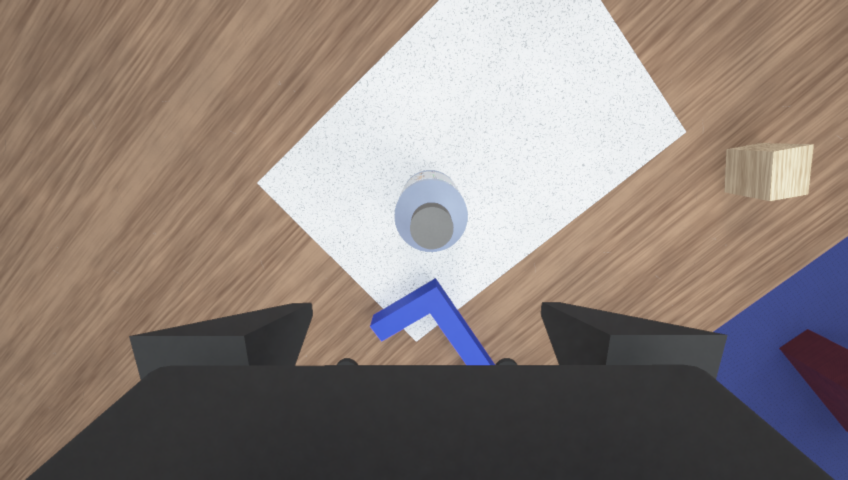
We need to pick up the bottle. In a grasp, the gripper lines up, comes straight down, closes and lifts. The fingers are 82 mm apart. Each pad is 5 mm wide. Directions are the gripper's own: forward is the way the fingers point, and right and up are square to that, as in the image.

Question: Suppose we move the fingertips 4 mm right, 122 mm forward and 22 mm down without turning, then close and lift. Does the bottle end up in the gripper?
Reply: No
